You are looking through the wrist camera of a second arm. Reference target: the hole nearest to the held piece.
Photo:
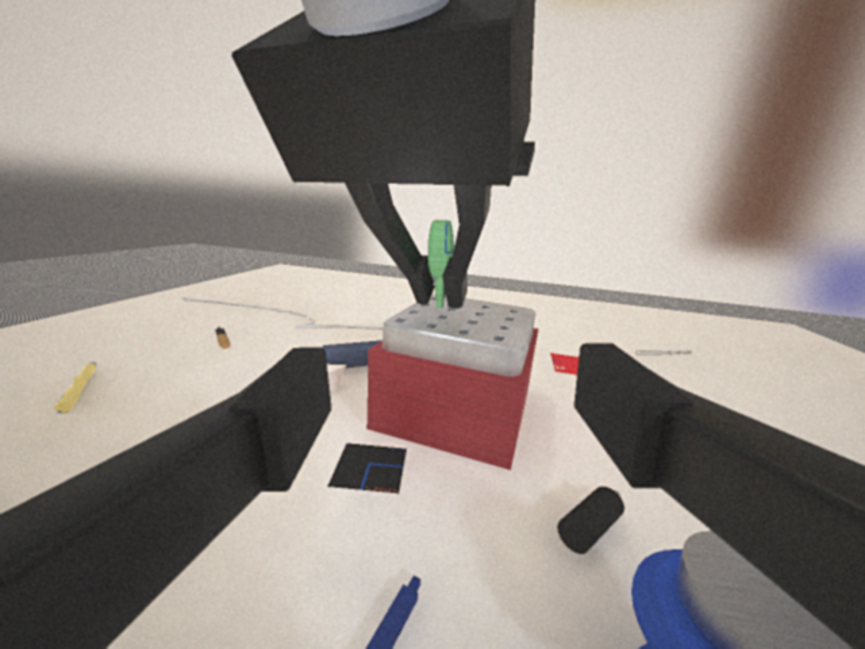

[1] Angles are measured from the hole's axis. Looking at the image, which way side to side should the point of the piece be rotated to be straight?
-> Left

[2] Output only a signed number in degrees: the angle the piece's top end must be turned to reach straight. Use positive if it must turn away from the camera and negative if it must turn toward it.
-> 5.0

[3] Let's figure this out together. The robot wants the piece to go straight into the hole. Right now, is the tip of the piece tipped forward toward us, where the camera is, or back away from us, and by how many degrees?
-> Back away from us, 5.0 degrees.

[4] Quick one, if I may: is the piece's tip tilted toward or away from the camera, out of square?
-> Away

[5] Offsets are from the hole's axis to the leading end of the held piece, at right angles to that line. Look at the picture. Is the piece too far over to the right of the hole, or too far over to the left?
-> left

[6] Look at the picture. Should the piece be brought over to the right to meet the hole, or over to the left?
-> right
